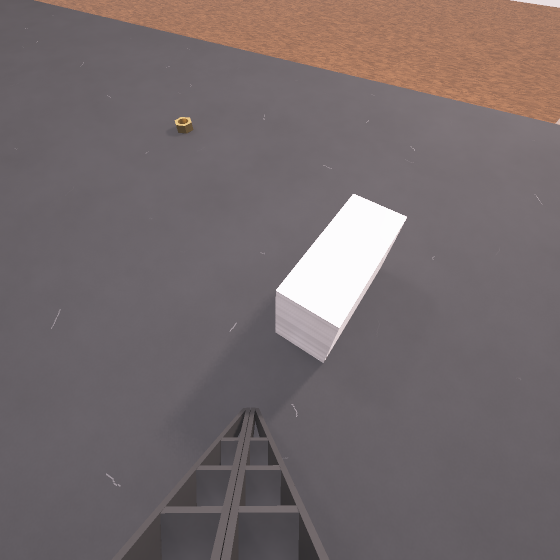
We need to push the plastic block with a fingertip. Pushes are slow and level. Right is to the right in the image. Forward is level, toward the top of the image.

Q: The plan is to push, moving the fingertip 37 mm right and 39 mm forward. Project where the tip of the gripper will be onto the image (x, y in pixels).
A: [331, 326]

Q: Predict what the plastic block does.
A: It slides, and turns counterclockwise by about 10° (seen from above).

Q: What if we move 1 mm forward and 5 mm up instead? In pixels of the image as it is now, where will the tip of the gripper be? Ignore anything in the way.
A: [250, 408]
